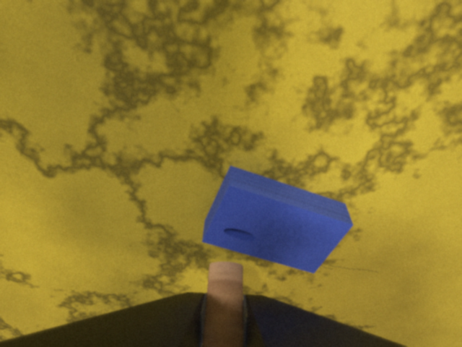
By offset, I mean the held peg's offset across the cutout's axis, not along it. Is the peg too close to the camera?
No.
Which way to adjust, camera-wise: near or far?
Near.
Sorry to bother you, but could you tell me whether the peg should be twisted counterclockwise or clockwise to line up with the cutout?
Clockwise
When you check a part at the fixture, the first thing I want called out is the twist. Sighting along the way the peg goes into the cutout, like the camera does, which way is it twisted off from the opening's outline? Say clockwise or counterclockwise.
counterclockwise
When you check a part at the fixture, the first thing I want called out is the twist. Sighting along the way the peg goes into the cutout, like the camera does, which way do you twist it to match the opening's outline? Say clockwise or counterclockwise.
clockwise
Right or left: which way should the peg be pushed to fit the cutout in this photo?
It should be pushed to the right.
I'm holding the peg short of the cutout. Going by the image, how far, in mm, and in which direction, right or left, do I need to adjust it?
5 mm, right
